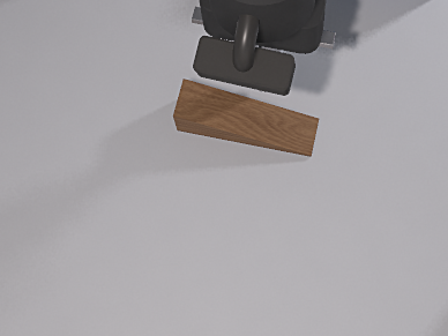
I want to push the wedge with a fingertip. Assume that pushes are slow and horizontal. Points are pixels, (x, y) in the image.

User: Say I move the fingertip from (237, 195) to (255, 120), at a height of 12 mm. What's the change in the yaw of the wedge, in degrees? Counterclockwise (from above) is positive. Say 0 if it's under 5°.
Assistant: 28
